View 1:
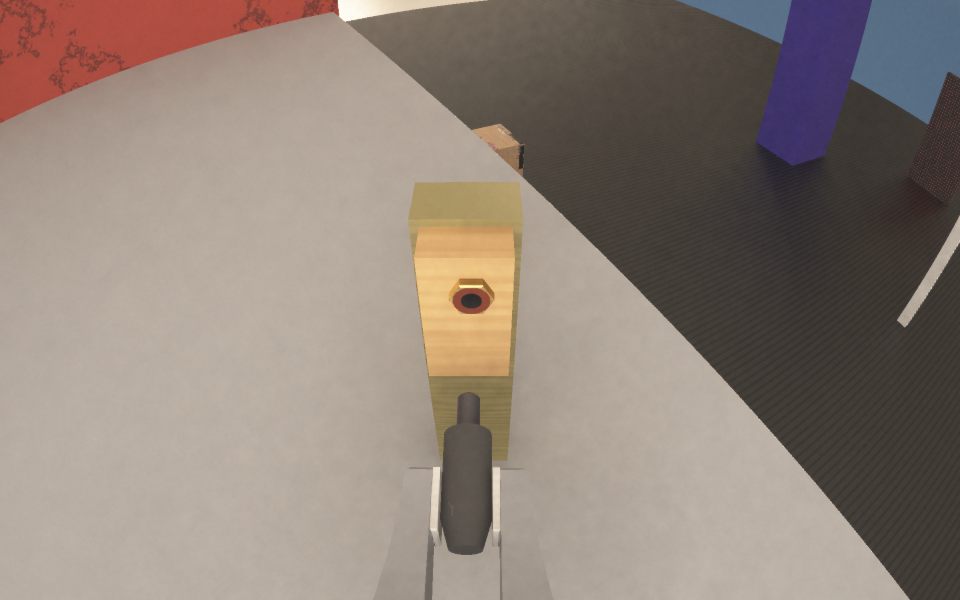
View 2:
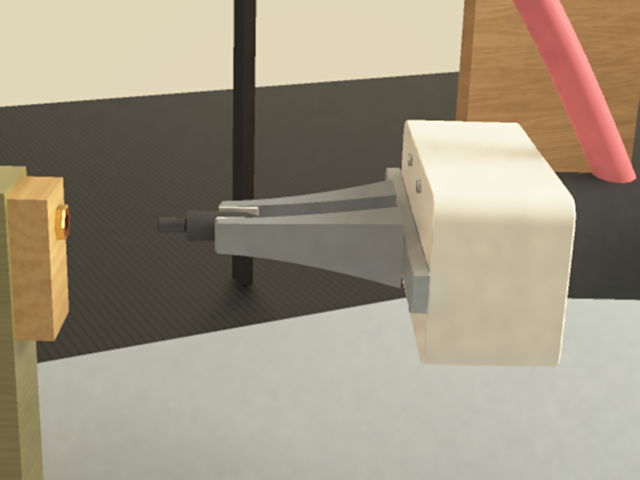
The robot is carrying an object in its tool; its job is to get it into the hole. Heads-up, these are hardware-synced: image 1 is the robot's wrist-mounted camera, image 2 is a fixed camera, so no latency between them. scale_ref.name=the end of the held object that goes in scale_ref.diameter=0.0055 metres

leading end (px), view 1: (468, 396)
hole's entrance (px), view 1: (471, 301)
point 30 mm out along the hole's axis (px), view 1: (469, 387)
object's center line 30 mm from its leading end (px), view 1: (466, 511)
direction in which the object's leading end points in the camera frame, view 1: [0.00, -0.69, 0.72]
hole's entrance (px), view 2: (66, 222)
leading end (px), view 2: (157, 224)
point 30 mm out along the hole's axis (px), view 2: (149, 224)
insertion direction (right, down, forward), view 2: [-1.00, -0.02, -0.03]
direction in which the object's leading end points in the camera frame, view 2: [-1.00, -0.02, -0.02]
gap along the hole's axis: 3.3 cm
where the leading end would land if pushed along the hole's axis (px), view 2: (66, 222)
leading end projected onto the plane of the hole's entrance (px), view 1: (471, 301)
